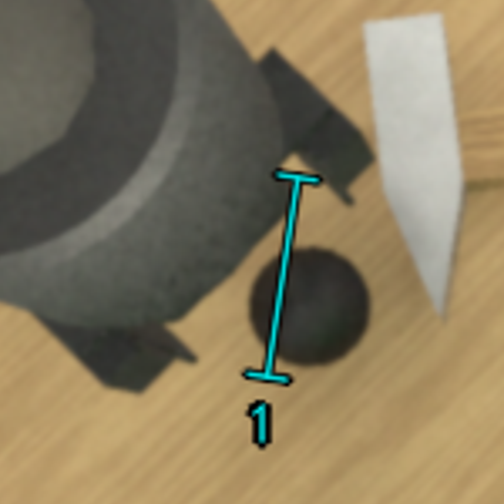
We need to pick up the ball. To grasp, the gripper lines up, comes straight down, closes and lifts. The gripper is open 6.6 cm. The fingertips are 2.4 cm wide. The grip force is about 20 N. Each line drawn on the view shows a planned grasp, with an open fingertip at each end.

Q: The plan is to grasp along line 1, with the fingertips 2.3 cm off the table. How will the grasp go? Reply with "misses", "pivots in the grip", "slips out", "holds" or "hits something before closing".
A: holds
